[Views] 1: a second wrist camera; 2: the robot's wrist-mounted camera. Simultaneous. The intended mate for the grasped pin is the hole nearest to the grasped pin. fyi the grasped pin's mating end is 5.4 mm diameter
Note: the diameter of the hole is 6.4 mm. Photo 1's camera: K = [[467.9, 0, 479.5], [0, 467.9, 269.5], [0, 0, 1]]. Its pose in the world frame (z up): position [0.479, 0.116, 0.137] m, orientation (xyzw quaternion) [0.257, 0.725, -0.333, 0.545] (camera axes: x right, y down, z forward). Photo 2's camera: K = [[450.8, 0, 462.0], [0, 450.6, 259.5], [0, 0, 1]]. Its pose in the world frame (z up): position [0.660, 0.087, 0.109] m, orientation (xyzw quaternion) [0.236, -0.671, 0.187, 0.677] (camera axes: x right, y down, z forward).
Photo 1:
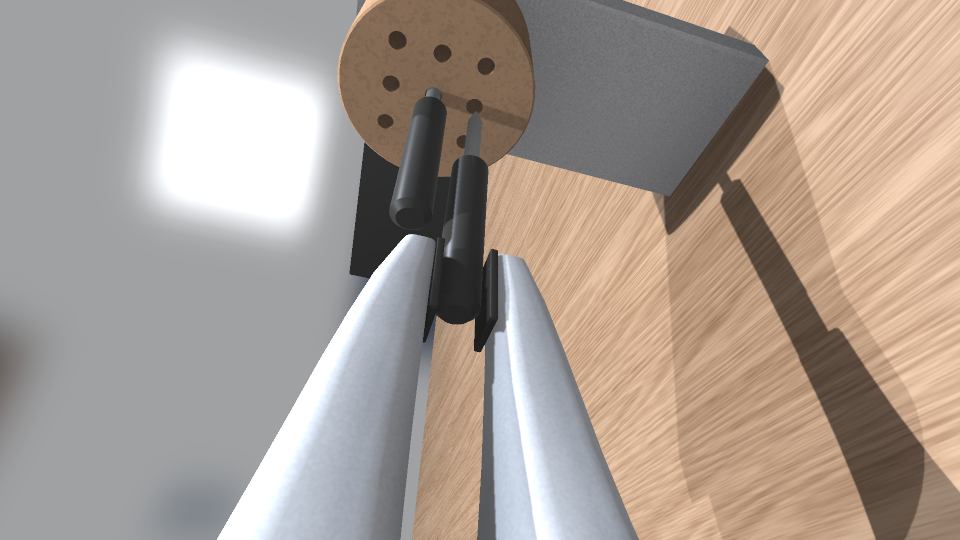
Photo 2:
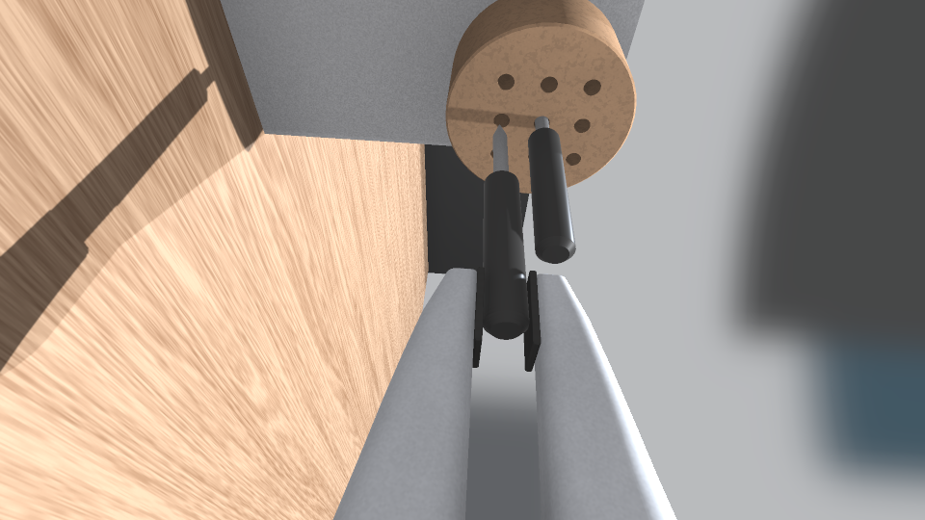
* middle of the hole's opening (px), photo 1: [474, 106]
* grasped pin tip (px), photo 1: [476, 112]
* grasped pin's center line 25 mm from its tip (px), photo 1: [472, 149]
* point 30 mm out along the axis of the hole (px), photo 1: [471, 150]
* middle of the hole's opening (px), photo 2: [501, 120]
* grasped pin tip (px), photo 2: [499, 125]
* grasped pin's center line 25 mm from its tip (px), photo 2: [500, 163]
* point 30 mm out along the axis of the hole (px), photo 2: [501, 166]
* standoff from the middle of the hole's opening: 4 mm
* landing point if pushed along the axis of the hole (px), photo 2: [499, 120]
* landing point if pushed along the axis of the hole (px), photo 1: [476, 107]
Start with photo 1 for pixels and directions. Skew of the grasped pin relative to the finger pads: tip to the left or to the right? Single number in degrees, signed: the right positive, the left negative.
1.1
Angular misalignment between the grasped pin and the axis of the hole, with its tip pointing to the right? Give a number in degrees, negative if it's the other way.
1.3
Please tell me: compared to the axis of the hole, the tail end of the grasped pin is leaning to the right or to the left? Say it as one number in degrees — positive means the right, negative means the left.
-1.3
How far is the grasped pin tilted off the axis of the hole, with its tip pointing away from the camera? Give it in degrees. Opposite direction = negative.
-0.7
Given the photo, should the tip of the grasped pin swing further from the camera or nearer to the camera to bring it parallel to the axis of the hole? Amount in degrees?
0.7° further
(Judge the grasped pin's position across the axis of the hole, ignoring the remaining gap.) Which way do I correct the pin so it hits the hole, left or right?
left
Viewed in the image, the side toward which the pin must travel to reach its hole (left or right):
Left
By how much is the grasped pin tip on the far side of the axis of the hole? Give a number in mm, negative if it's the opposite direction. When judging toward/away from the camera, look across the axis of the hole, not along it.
0
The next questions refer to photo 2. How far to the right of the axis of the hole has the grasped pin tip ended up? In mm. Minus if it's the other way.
-1
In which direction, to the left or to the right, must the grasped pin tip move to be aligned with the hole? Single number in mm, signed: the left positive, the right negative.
-1
